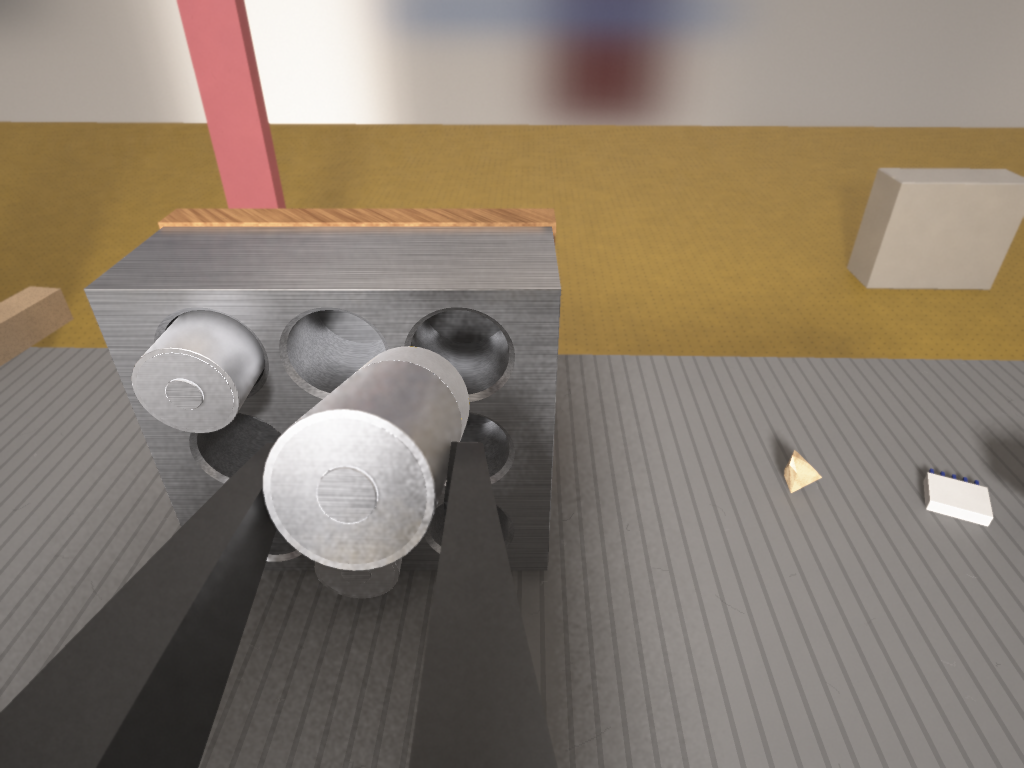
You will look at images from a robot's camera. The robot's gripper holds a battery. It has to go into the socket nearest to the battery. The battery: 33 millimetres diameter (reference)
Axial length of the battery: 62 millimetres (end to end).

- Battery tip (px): [411, 403]
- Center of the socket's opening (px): [459, 357]
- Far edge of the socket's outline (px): [451, 397]
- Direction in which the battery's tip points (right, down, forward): [0.04, -0.25, 0.97]
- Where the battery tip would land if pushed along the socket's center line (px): [427, 329]
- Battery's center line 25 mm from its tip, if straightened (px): [398, 462]
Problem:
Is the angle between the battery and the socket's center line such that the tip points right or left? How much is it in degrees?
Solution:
6° right
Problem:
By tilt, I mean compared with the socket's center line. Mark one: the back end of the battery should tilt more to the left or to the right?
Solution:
right
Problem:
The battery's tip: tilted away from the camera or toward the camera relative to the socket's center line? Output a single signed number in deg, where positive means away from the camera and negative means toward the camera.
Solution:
19
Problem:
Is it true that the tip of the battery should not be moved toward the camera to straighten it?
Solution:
No
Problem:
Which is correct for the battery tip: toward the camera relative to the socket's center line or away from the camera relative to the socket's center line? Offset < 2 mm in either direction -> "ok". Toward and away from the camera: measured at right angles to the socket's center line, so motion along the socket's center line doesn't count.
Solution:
Toward
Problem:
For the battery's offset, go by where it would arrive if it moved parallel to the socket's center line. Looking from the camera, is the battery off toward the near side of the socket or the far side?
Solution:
Near side
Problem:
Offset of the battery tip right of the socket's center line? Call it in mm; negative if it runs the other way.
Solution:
-12.2
